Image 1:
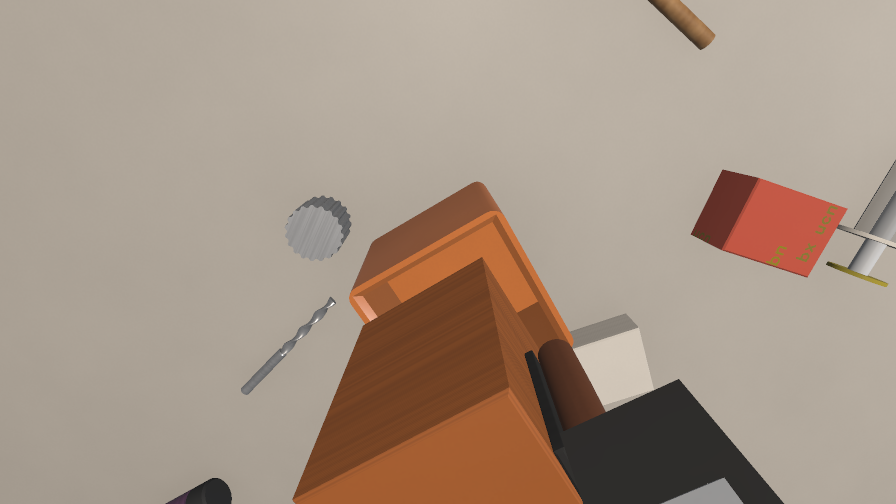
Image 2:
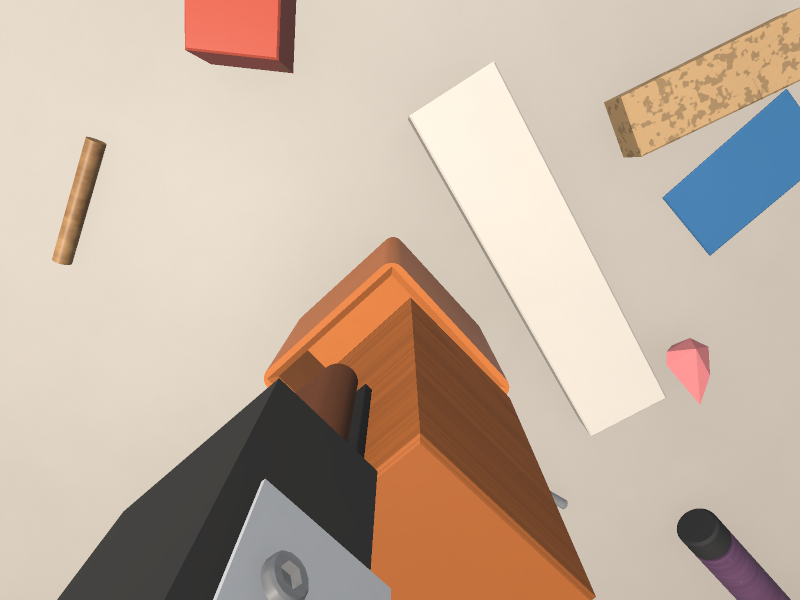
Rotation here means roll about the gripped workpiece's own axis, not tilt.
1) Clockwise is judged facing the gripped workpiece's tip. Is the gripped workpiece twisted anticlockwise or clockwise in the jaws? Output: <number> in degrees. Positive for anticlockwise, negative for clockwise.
-2
